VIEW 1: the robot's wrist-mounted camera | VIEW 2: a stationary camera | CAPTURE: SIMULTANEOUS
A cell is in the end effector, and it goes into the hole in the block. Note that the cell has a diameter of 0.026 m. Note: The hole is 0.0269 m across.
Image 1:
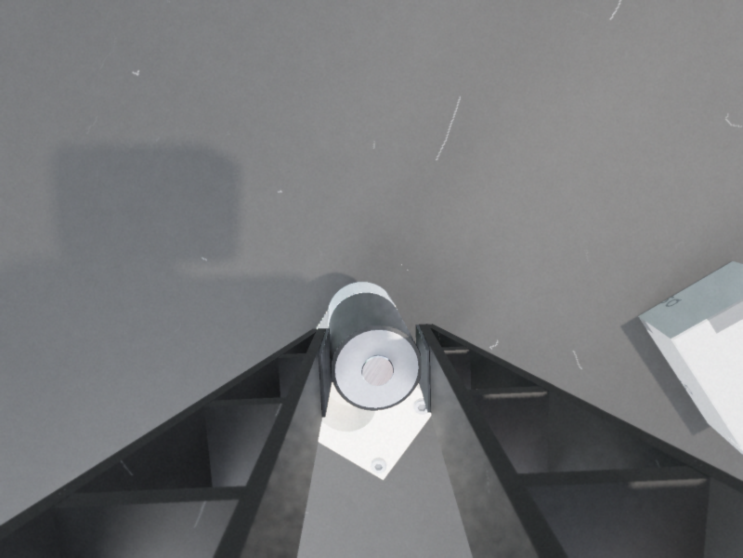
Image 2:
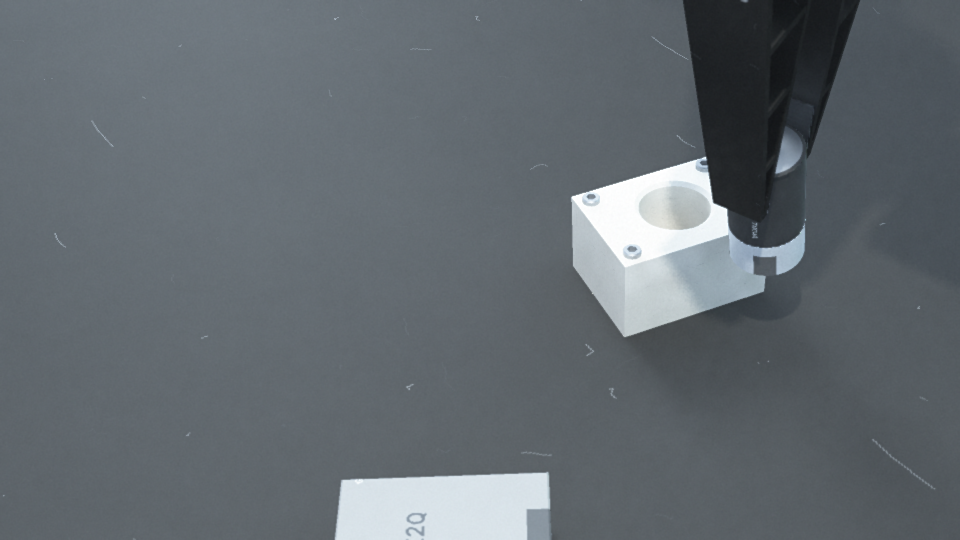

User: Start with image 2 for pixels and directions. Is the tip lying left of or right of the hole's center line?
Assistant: right
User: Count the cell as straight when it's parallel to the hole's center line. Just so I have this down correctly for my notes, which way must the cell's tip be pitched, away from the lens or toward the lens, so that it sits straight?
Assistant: Toward
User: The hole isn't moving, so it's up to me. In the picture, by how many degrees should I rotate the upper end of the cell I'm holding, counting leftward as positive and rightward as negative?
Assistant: -4°
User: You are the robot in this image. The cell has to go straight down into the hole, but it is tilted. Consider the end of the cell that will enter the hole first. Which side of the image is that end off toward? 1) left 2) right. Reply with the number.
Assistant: 2
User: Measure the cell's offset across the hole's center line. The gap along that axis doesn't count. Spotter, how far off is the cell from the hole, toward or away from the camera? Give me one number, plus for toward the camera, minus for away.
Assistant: +25.9 mm
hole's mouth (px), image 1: [344, 405]
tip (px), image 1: [361, 314]
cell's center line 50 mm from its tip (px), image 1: [377, 369]
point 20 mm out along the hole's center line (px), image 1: [336, 432]
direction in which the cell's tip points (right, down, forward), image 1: [-0.11, -0.23, 0.97]
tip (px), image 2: [766, 247]
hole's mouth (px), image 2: [674, 204]
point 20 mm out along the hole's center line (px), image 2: [676, 161]
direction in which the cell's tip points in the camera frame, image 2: [0.17, 0.63, 0.76]
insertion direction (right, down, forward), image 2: [0.06, 0.76, 0.65]
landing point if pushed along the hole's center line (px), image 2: [765, 255]
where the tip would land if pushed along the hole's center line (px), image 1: [362, 311]
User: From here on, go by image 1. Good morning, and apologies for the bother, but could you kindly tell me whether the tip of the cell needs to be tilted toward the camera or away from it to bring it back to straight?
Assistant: Toward
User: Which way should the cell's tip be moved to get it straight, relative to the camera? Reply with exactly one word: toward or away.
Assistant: toward
